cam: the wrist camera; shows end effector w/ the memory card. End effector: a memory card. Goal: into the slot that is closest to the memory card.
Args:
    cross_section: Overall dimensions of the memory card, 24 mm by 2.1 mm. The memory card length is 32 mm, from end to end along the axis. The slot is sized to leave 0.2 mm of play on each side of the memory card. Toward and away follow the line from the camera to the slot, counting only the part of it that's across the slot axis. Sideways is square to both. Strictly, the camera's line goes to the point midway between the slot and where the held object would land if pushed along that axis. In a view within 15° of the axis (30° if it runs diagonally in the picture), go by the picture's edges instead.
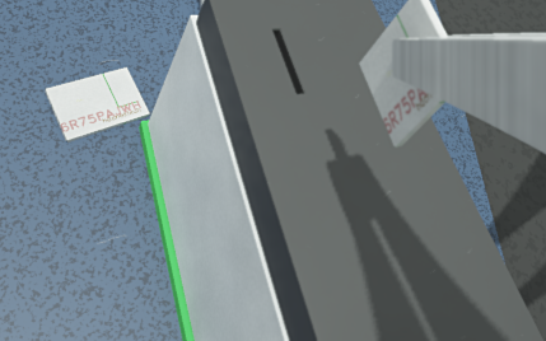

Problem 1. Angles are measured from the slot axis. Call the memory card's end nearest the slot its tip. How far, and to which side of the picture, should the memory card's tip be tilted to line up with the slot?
2.5° to the right
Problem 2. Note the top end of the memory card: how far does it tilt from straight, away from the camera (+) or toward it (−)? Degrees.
-3.2°
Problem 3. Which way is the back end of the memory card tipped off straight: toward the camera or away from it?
The back end is tipped toward the camera.
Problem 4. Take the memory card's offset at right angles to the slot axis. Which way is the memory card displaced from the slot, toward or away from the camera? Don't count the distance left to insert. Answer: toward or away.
toward
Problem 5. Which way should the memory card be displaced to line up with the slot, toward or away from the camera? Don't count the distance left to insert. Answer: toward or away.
away
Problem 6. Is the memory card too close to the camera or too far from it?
Too close
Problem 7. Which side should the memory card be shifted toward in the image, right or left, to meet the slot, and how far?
Left, 28.0 mm
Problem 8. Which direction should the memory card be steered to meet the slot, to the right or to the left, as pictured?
It should be steered to the left.
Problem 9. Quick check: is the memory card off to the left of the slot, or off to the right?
It's off to the right.
